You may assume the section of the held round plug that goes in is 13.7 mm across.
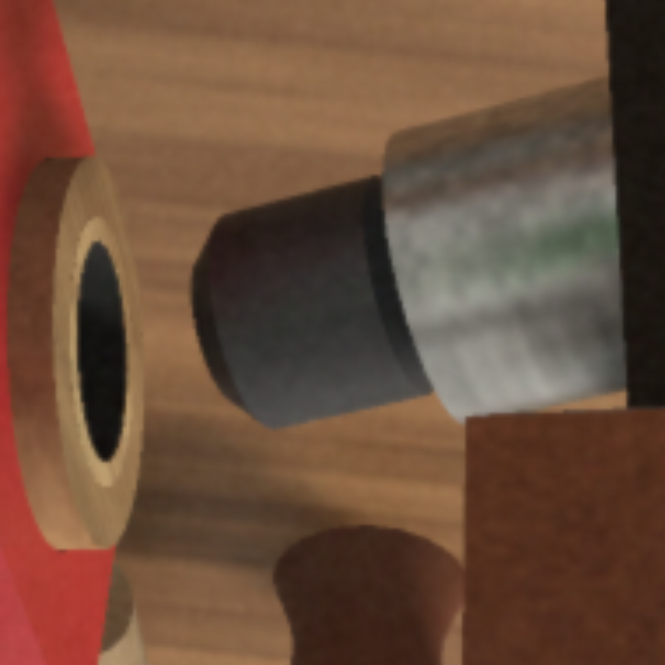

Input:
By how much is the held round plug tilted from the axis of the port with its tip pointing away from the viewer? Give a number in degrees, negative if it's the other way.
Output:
10
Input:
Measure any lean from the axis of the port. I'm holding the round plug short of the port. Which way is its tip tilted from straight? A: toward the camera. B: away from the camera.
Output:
B
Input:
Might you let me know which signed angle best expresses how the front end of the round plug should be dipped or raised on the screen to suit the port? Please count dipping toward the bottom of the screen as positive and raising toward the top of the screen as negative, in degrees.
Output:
-10°
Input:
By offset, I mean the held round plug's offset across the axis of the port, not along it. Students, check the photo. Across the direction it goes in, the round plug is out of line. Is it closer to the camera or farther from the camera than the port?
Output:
Closer
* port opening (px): (102, 351)
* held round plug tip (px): (222, 328)
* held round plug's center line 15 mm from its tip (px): (450, 273)
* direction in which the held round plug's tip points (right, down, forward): [-0.92, 0.24, 0.31]
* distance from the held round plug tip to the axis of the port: 3.0 mm
